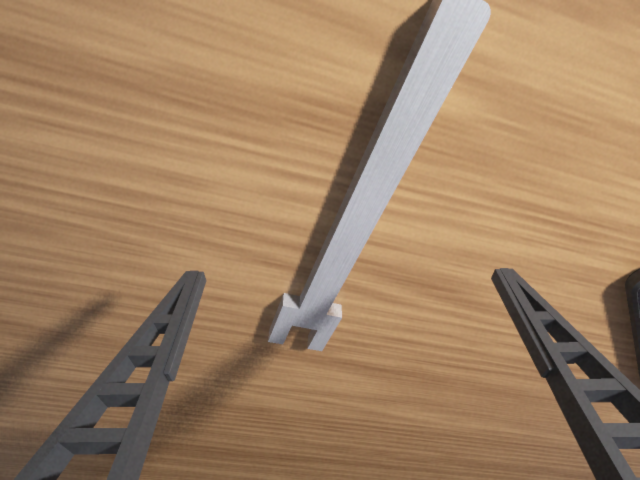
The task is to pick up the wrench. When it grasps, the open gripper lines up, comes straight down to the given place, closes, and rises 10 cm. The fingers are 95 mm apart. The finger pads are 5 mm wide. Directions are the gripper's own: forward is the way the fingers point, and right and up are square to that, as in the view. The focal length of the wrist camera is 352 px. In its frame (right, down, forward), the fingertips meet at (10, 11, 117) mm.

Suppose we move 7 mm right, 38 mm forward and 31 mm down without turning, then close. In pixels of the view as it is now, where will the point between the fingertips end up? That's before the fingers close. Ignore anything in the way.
(355, 261)

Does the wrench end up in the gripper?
Yes

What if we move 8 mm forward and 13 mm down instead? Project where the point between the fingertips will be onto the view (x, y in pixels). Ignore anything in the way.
(345, 282)
